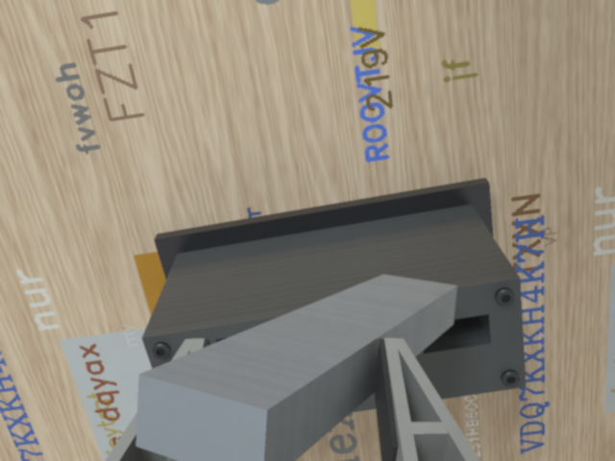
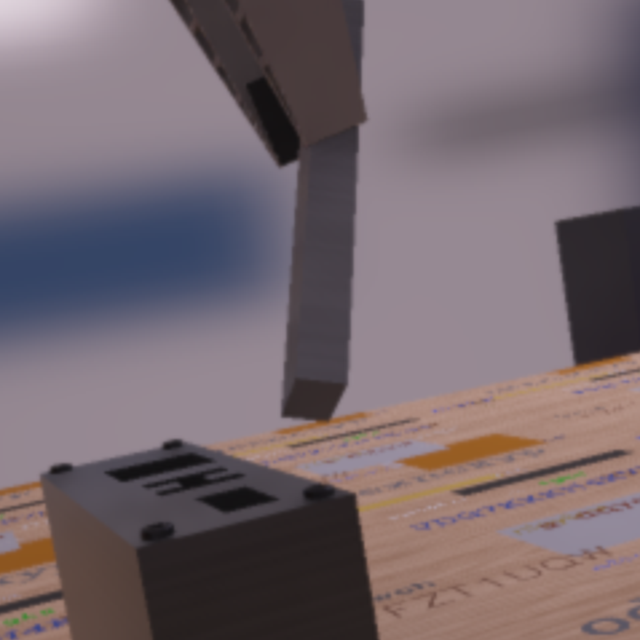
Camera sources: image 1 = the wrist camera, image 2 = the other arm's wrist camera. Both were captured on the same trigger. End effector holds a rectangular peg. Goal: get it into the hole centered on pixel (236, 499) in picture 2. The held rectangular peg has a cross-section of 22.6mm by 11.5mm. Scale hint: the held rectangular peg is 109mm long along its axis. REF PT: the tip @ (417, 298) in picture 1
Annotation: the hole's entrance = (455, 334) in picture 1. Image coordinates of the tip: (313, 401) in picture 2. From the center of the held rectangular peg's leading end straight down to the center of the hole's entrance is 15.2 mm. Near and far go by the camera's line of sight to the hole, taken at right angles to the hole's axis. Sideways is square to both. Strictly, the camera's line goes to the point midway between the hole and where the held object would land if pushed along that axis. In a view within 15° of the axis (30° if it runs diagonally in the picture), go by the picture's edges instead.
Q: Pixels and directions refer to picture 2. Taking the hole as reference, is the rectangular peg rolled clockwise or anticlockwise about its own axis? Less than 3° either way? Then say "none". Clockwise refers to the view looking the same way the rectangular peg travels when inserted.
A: Clockwise

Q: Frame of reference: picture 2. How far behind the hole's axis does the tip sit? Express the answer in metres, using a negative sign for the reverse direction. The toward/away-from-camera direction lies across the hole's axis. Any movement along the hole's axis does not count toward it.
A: 0.0198

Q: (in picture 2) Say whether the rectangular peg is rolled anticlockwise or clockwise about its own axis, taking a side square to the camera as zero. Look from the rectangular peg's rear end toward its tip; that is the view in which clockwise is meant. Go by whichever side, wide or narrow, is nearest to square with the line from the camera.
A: Anticlockwise

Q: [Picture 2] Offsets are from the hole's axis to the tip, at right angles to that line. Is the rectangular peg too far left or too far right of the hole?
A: right

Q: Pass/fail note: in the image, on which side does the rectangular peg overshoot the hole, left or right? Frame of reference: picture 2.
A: Right

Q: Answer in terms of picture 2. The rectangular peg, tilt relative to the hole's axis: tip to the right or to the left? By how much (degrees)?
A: 12.8° left

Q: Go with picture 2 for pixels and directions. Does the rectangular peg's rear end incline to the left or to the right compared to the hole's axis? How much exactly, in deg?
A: 12.8° right

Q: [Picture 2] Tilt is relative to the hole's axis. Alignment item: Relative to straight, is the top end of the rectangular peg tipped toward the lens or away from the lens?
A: The top end is tipped 30.0° away from the lens.

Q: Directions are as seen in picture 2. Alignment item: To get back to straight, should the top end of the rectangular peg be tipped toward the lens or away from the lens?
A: The top end should be tipped 30.0° toward the lens.
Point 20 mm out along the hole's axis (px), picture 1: (470, 370)
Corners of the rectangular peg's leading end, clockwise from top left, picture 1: (383, 274), (457, 285), (453, 324), (380, 310)
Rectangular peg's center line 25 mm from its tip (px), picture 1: (390, 314)
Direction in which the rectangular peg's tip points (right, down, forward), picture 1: [0.45, -0.07, 0.89]
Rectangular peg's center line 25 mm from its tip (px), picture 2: (318, 303)
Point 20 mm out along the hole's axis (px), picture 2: (219, 404)
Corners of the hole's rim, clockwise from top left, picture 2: (194, 498), (245, 486), (281, 499), (225, 513)
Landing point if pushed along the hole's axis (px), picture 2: (324, 466)
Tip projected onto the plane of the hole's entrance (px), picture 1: (409, 274)

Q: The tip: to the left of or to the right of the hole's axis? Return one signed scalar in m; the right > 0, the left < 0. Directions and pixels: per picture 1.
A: -0.0073

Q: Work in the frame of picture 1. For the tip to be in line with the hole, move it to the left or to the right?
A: Right

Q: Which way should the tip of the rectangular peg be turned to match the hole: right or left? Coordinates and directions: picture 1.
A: Left

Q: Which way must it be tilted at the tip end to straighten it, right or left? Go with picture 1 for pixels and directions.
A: left
